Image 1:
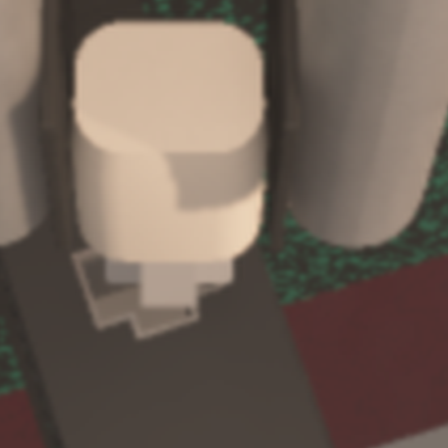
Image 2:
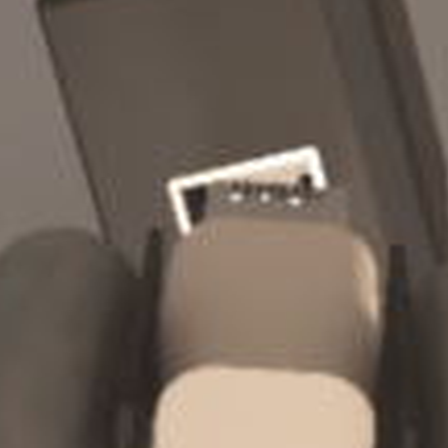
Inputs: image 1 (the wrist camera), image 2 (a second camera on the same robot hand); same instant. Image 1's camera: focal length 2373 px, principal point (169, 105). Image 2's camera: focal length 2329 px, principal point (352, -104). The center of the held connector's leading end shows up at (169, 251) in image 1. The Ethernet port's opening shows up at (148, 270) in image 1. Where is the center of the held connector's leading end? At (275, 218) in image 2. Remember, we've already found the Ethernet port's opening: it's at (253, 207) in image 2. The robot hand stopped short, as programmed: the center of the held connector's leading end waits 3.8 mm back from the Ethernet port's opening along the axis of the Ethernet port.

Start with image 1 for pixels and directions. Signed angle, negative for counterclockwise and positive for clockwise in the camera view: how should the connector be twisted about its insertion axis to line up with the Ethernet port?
-19°
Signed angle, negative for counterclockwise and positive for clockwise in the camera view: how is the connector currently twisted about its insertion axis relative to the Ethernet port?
19°
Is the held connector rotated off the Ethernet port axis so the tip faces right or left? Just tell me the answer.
left
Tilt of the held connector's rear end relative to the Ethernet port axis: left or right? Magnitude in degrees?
2° right
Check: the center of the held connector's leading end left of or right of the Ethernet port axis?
right
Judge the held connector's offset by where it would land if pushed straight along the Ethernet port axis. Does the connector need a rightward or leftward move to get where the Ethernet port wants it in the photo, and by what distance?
Leftward, 2.1 mm
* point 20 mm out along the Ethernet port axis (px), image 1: (140, 203)
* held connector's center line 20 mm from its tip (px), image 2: (270, 315)
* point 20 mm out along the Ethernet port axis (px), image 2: (238, 303)
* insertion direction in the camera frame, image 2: [0.01, -0.24, 0.97]
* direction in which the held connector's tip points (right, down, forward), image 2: [-0.01, -0.24, 0.97]
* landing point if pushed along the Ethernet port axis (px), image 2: (277, 201)
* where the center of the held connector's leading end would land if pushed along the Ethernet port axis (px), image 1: (170, 263)
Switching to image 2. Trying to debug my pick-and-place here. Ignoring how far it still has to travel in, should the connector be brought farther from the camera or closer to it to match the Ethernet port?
Farther
